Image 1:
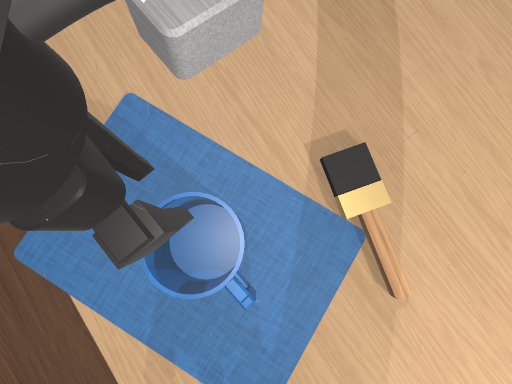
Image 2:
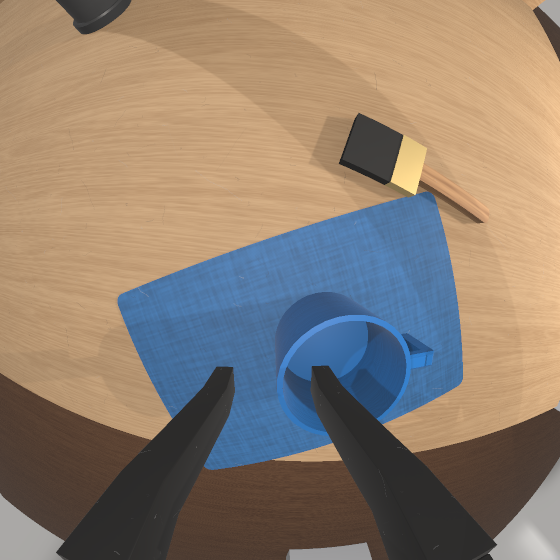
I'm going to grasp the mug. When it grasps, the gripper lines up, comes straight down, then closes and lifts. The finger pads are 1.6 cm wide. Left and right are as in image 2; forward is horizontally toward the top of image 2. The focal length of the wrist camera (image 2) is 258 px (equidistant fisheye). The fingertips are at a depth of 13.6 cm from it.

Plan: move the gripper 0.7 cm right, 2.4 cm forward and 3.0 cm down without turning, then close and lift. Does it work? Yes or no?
No
